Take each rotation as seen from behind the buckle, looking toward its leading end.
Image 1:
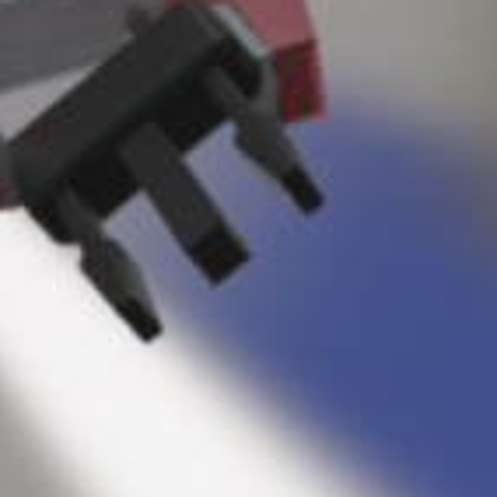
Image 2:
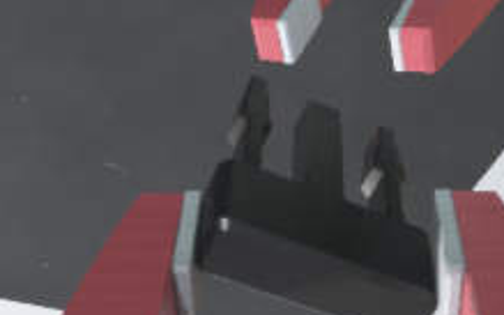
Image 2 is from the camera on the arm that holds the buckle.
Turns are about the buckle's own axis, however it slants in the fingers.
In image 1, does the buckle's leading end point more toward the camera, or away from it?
Toward
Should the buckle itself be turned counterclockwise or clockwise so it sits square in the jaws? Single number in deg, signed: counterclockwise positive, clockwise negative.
25
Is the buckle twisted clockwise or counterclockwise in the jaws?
Clockwise
